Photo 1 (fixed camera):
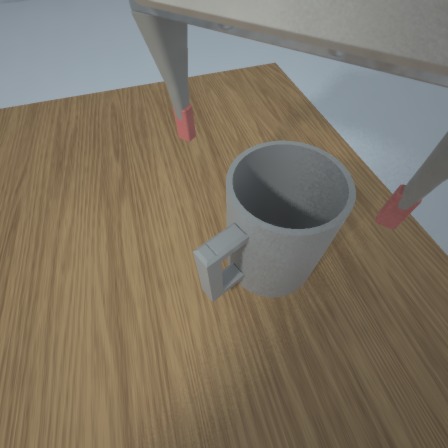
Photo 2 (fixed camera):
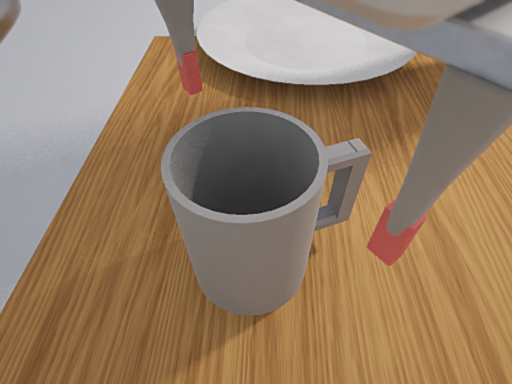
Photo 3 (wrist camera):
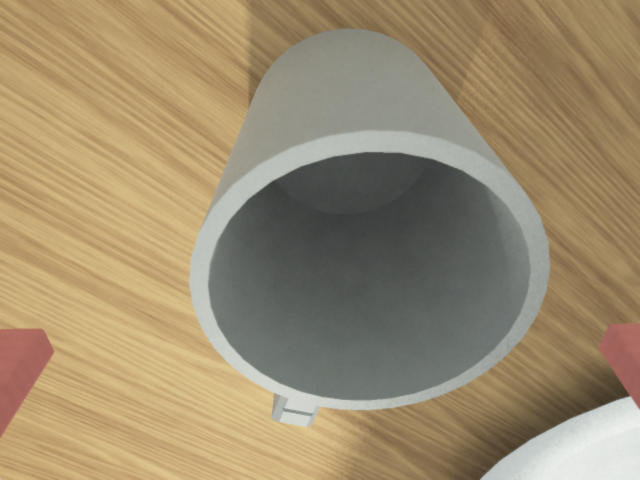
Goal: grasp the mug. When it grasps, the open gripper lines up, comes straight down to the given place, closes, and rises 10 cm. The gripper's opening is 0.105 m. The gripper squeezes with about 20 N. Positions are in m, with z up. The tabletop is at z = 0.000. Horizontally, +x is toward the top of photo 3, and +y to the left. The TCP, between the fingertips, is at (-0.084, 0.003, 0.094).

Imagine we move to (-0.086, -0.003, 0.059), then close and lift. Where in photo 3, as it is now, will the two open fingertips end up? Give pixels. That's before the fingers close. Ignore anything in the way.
(141, 244) and (552, 240)

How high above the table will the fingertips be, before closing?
0.059 m

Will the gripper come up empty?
No

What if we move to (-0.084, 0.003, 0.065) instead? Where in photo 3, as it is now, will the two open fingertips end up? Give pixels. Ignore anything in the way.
(108, 252) and (541, 248)
